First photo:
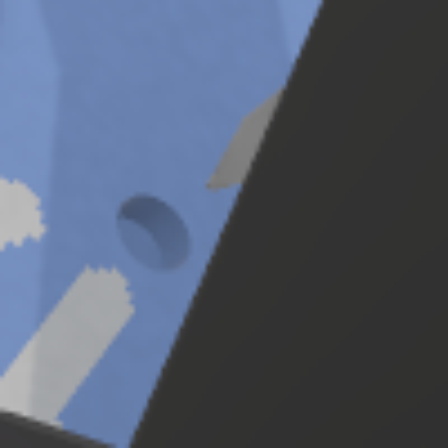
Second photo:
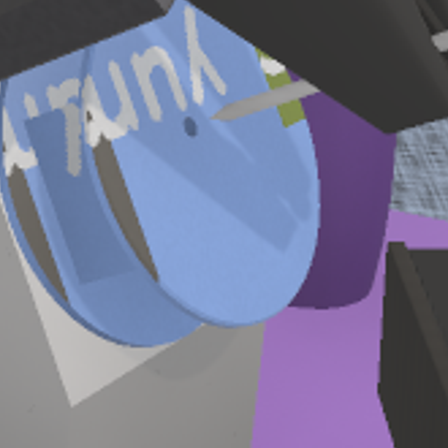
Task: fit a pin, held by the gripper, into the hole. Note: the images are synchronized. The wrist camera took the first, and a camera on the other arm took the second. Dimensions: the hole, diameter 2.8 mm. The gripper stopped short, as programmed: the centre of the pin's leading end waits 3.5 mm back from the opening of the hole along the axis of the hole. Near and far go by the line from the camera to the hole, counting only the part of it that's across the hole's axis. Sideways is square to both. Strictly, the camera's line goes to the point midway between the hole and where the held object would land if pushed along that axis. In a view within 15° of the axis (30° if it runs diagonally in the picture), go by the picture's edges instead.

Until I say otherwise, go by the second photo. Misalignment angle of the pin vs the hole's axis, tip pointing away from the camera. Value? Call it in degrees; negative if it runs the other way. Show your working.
Tip at [210, 118]
30 mm back along its center line: [405, 54]
If it were straight, that would be at [405, 53]
The difference has a component of 0.0 px toward the camera
At about 4.01 px/mm, that's 0.0 / 4.01 = 0.0 mm
Its back end leans asin(0.0 / 30) = 0° that way
=> 0
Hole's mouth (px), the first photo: [154, 233]
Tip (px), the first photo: [210, 187]
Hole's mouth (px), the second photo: [190, 127]
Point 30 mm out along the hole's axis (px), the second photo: [381, 63]
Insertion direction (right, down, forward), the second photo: [-0.72, 0.34, 0.60]
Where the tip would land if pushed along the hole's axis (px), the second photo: [190, 125]
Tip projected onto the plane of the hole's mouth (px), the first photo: [149, 235]
